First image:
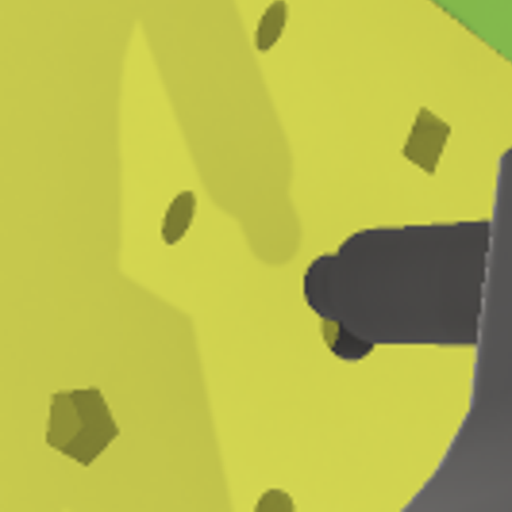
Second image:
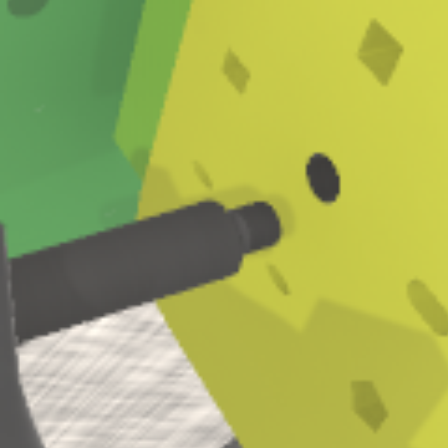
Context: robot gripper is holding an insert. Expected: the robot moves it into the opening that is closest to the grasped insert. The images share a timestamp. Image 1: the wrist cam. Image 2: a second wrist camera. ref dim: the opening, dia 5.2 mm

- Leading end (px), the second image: [267, 222]
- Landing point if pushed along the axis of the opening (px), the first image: [295, 287]
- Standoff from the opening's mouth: 0.45 cm

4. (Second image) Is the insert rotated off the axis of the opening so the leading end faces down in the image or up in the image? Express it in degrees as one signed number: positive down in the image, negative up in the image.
-2
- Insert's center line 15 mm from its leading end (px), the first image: [461, 283]
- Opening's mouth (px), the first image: [350, 327]
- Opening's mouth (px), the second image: [322, 178]
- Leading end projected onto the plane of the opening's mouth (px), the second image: [304, 212]
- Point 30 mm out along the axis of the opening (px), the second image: [52, 250]

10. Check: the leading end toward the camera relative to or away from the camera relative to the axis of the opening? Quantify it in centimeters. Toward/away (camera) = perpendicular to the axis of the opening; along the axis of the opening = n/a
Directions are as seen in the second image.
Away, 0.49 cm
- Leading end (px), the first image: [331, 287]
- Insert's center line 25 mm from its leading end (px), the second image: [49, 290]
